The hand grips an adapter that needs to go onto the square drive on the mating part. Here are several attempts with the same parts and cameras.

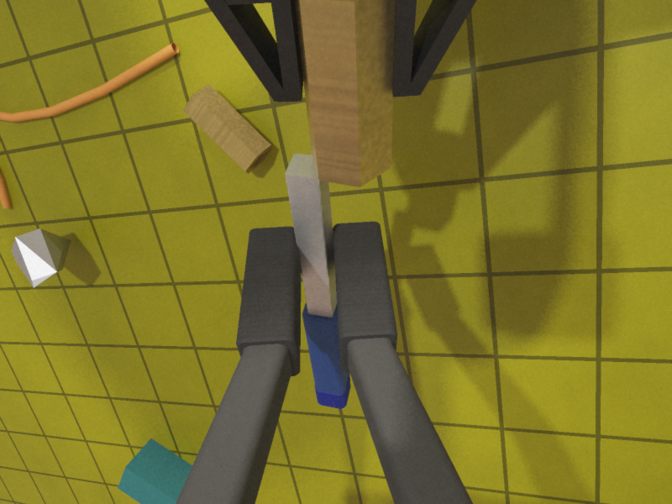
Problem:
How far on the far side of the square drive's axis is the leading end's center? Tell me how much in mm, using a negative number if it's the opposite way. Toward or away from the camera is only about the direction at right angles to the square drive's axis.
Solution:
-0.8
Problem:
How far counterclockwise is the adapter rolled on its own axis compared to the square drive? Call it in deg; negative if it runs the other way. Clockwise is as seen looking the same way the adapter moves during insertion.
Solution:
-6
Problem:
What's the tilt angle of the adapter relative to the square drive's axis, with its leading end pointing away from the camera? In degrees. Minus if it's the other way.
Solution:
-1
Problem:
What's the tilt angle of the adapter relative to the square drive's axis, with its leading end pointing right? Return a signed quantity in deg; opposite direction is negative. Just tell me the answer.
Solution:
0
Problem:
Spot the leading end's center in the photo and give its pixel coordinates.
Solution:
(350, 162)
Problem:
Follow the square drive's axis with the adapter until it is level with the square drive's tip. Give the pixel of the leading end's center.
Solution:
(350, 165)

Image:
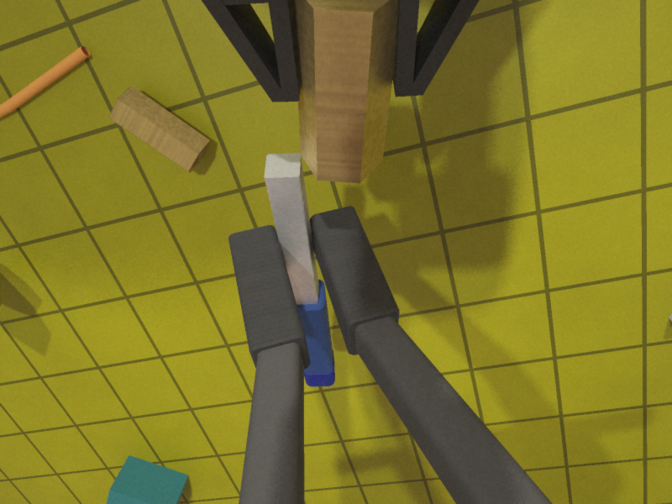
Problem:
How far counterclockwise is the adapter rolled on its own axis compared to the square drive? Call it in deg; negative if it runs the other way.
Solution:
-5
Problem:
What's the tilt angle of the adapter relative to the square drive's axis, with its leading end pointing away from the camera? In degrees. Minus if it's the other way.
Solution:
+1
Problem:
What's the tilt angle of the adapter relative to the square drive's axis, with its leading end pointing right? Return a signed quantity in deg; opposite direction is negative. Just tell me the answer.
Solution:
-4
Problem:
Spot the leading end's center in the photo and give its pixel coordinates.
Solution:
(341, 158)
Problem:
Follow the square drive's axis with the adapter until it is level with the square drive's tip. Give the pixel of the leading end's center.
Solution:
(341, 160)

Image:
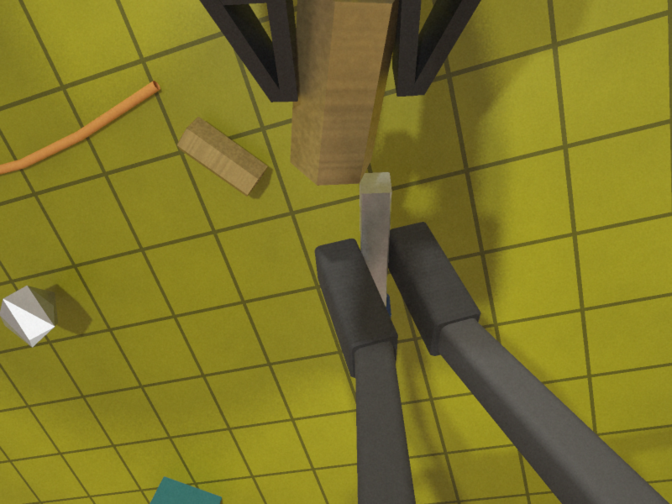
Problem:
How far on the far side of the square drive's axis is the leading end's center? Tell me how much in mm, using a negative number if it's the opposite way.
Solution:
-6.9
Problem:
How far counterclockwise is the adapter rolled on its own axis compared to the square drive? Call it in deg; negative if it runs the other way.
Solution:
+11
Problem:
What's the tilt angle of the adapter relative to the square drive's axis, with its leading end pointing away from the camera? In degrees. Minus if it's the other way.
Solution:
-1
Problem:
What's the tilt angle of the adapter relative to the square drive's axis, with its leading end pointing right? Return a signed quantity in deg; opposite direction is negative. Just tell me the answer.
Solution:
-9
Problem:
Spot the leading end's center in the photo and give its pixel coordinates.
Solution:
(331, 162)
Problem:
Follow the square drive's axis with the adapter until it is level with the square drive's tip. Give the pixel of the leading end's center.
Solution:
(334, 207)

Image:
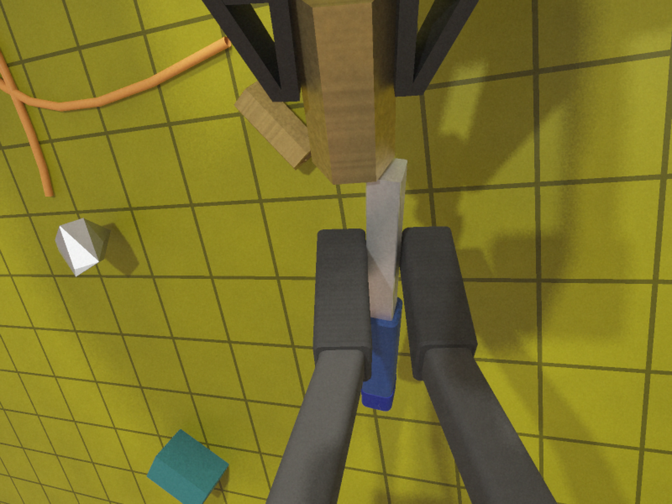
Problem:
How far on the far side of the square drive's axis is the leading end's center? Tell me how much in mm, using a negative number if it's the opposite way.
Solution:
+1.9
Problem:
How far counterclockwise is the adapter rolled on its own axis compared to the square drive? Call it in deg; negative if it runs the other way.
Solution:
+16
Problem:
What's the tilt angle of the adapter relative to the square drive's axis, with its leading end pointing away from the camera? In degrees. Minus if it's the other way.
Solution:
+1
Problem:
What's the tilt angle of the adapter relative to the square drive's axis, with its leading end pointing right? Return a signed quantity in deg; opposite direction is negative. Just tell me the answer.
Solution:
+2
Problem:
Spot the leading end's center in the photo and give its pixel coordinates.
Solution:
(353, 160)
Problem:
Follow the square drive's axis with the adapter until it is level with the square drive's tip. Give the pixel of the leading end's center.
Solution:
(353, 162)
